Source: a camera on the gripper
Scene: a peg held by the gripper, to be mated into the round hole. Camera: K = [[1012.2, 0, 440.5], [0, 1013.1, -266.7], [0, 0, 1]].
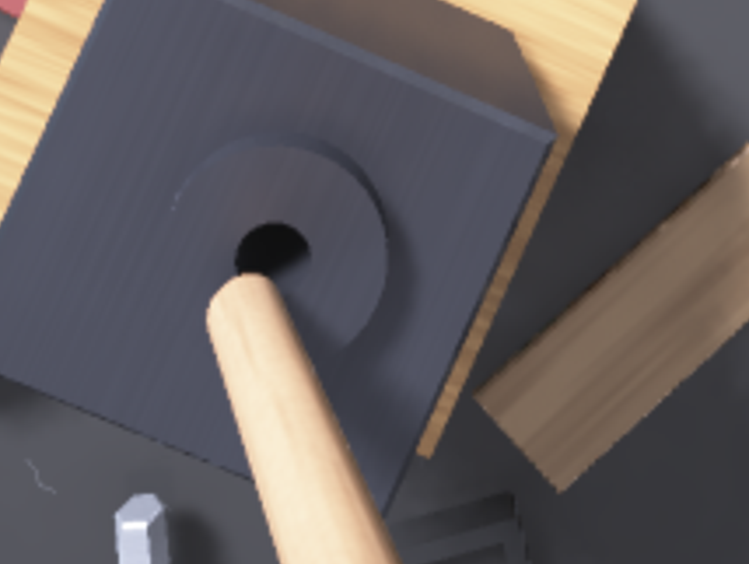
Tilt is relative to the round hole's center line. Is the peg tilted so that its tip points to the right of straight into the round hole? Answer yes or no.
no
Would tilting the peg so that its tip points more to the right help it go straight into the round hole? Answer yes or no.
yes
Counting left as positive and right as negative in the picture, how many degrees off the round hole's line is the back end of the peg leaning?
-19°
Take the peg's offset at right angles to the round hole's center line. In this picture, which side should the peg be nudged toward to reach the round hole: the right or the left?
It should be nudged toward the right.
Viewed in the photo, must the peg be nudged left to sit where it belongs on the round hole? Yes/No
No
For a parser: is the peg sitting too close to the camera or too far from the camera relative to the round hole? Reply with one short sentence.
It is too far from the camera.
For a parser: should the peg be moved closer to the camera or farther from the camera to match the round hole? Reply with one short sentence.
It should be moved closer to the camera.
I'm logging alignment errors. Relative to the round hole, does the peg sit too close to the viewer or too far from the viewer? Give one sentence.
It sits too far from the viewer.
